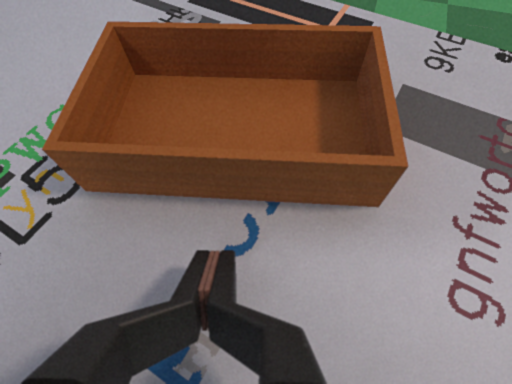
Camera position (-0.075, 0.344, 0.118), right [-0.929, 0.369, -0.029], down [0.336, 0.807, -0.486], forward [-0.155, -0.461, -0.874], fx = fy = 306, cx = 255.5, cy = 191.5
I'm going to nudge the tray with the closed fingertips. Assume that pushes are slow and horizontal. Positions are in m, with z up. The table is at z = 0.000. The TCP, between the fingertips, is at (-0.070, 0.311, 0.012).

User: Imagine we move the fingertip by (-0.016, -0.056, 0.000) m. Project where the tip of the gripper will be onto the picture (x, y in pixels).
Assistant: (211, 137)

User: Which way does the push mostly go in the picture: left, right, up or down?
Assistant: up

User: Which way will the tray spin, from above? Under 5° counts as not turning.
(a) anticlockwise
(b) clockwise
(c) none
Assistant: b
